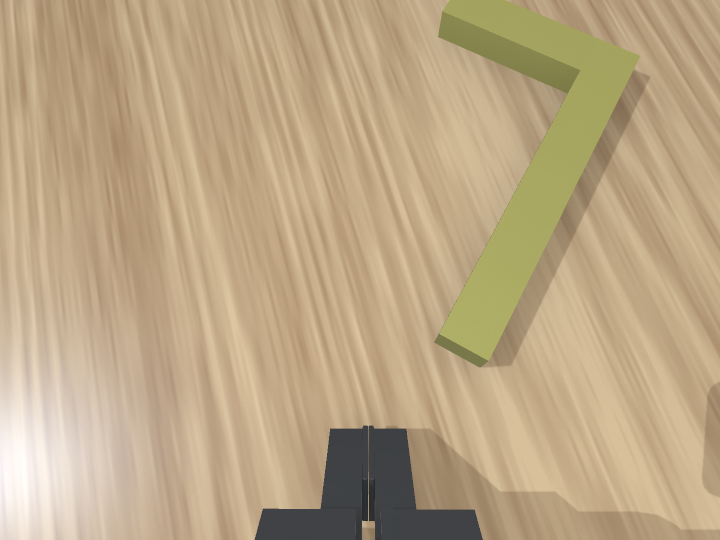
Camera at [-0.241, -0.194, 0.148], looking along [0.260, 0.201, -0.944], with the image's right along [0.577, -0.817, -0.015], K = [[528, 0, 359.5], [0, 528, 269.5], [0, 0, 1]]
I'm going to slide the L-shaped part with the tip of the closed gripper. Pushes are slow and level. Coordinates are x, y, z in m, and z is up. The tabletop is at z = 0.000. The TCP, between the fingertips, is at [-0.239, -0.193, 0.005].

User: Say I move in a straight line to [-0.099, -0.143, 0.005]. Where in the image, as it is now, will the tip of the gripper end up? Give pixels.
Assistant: [482, 7]

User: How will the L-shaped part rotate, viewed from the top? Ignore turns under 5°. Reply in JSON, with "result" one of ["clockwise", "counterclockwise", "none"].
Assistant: {"result": "clockwise"}

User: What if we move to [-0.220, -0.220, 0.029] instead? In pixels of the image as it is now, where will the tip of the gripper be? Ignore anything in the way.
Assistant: [526, 442]

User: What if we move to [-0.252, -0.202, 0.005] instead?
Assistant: [370, 510]
